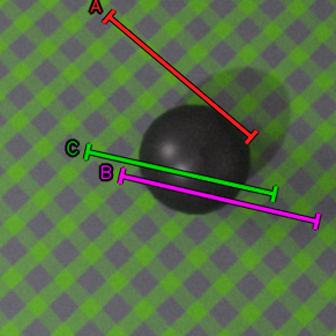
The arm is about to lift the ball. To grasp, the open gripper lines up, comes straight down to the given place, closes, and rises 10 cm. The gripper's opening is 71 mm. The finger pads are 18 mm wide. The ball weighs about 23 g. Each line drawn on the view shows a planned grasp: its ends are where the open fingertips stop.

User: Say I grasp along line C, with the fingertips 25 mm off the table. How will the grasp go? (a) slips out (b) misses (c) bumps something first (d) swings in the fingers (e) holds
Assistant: e
